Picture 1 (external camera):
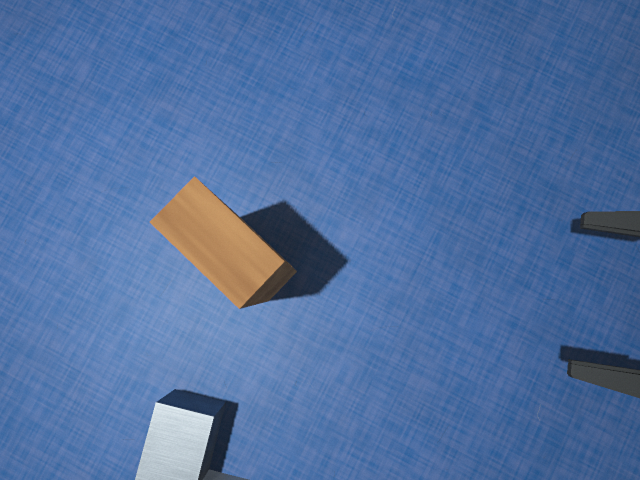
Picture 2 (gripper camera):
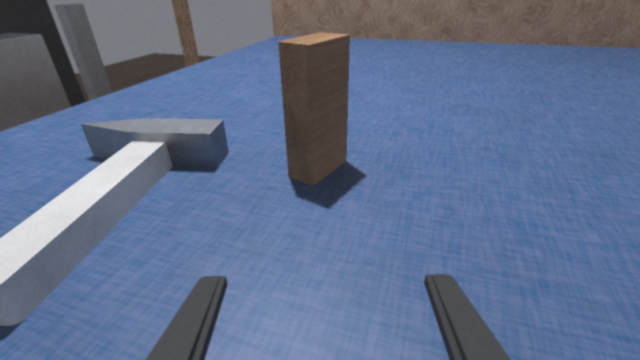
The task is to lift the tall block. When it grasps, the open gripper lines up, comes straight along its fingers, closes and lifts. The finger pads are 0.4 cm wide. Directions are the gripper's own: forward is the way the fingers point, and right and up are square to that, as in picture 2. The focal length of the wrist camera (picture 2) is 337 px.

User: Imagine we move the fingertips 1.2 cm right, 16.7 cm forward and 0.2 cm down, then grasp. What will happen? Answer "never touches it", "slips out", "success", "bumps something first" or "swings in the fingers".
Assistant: bumps something first

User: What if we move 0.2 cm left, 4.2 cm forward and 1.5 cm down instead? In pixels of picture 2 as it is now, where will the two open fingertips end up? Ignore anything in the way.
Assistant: [249, 232] and [390, 231]

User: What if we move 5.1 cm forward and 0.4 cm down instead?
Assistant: [254, 201] and [394, 199]

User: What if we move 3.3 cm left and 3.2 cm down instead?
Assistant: [155, 339] and [326, 338]
